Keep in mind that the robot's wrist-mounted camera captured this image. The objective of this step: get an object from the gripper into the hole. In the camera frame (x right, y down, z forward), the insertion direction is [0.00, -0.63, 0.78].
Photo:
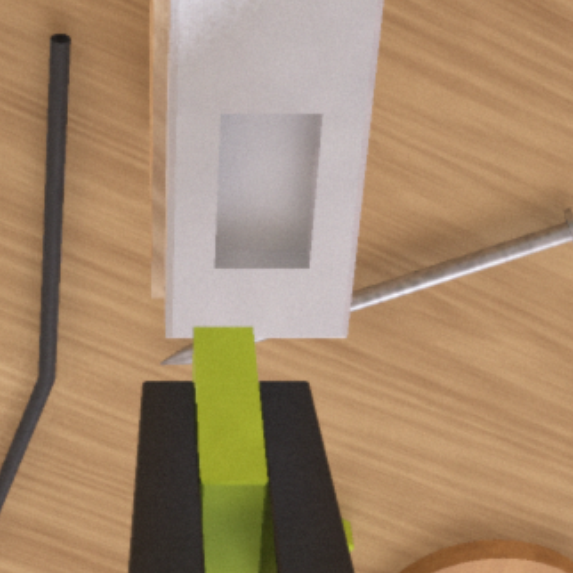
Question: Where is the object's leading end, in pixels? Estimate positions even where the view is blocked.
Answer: [220, 382]

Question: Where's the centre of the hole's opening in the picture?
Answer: [266, 194]

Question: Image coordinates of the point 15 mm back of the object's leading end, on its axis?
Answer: [227, 487]

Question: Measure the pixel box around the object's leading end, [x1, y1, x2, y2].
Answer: [190, 324, 253, 437]

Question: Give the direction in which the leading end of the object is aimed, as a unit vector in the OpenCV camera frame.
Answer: [0.00, -0.63, 0.78]

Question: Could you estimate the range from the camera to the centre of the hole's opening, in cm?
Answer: 16.7 cm

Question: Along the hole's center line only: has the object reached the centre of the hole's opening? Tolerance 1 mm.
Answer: No

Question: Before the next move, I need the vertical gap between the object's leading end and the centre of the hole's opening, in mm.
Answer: 16.5

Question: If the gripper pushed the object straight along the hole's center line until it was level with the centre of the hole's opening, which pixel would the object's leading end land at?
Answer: [214, 284]

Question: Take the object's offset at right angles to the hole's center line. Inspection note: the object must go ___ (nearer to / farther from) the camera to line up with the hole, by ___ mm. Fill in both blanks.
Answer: Nearer to, 11.1 mm

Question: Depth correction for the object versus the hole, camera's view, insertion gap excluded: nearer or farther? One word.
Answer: nearer
